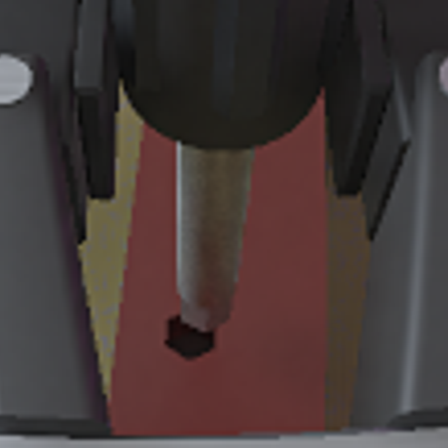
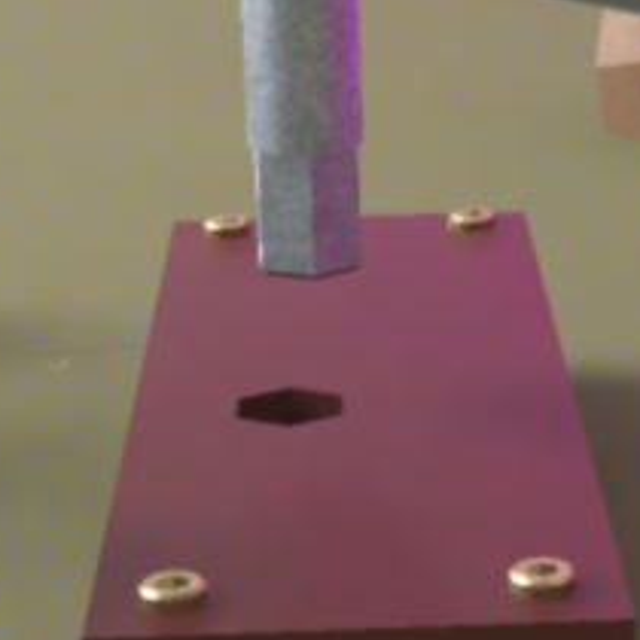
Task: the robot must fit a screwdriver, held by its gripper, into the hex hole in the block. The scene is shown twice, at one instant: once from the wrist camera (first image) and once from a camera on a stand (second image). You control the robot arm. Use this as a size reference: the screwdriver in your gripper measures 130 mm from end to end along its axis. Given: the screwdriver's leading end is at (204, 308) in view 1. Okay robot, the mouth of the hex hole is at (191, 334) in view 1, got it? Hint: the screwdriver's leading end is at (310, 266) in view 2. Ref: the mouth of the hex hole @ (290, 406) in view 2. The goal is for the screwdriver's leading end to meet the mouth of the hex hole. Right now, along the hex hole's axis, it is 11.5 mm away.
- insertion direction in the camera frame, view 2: [0.02, 0.96, 0.28]
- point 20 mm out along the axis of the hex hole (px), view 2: (280, 160)
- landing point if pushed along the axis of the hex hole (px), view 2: (314, 405)
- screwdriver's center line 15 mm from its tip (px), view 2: (303, 78)
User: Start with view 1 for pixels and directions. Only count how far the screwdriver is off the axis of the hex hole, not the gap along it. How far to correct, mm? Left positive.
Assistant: 2 mm
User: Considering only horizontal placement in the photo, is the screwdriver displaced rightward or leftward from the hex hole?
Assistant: It's displaced rightward.
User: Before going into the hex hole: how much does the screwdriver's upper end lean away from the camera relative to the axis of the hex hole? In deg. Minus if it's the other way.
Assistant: 0
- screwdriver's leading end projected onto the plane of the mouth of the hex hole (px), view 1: (203, 335)
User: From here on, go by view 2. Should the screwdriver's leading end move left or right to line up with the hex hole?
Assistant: left
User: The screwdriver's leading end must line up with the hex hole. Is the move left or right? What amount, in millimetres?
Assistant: left, 2 mm
